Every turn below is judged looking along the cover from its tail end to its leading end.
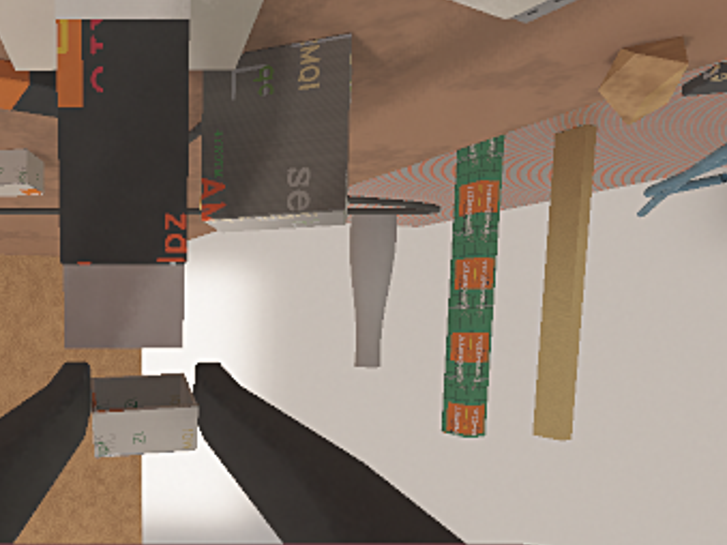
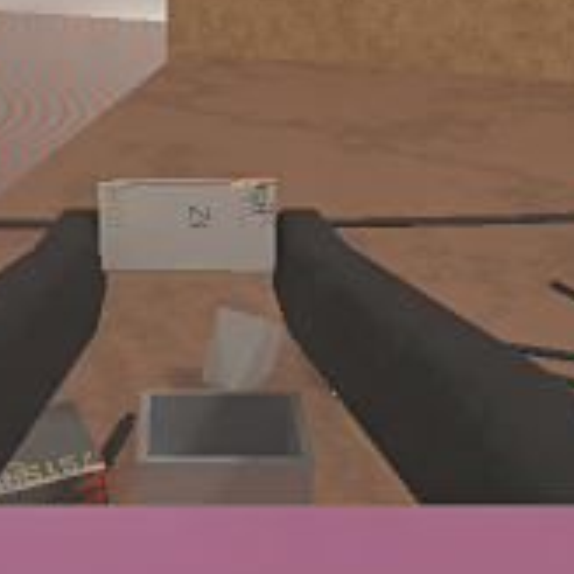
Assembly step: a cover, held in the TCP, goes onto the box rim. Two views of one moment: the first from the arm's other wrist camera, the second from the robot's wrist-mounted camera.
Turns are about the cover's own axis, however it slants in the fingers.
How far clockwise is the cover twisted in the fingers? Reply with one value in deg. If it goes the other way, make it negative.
6
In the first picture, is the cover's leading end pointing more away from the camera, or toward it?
toward
